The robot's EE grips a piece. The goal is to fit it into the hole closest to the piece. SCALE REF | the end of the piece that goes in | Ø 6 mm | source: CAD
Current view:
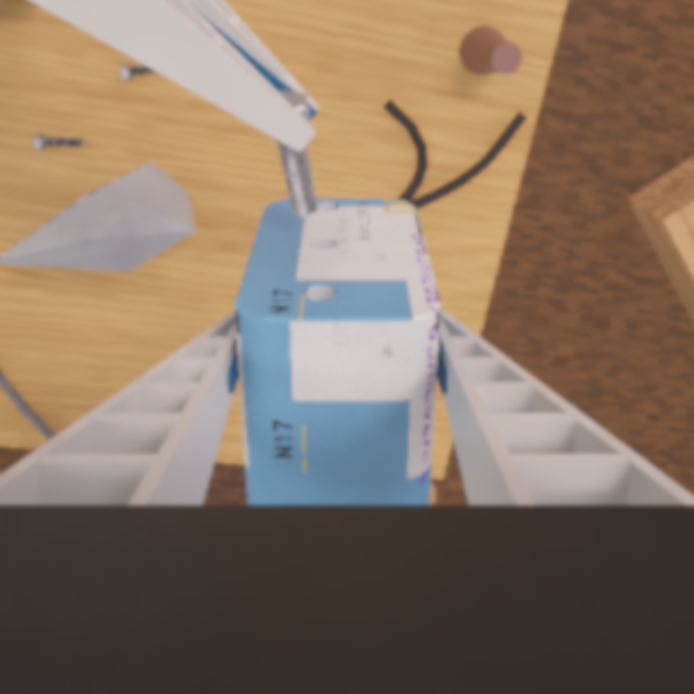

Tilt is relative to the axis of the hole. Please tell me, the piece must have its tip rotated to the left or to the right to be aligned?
To the left.

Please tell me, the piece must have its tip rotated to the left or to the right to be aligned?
To the left.

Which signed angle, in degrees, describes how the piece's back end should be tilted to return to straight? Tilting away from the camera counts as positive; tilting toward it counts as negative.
+18°

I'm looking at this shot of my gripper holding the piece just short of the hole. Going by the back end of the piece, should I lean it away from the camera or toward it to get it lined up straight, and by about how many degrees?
Away from the camera, 18°

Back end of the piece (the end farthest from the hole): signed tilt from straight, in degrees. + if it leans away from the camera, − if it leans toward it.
-18°

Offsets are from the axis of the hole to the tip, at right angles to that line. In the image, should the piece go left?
No

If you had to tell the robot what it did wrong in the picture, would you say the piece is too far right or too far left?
I'd say it's too far left.
